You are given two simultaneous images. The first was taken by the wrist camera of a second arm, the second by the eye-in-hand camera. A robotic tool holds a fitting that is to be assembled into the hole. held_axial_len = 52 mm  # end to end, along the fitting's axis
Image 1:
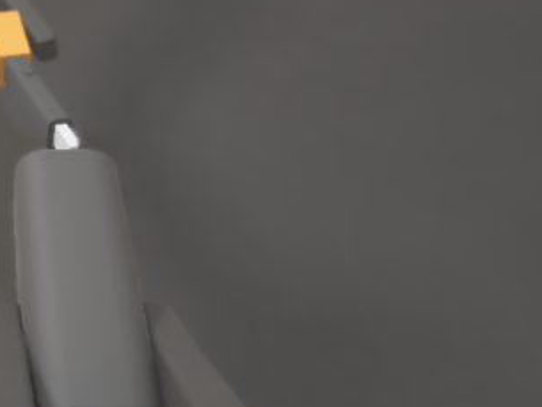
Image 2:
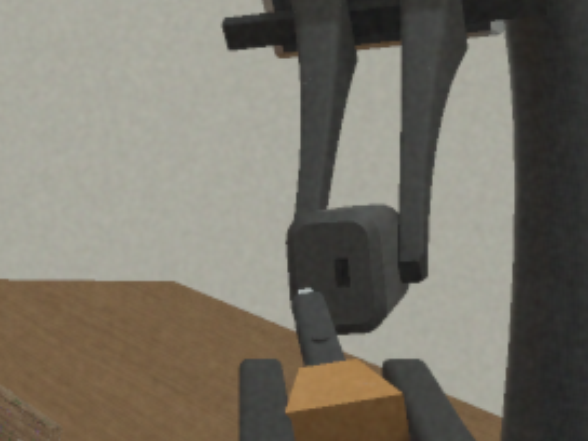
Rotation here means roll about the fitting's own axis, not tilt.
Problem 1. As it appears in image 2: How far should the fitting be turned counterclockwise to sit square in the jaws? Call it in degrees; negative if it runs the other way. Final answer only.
-9.4
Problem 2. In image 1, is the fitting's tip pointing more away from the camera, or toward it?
Toward
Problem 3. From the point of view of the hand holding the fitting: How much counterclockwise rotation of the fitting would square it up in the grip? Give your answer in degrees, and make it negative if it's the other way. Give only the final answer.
-9.4
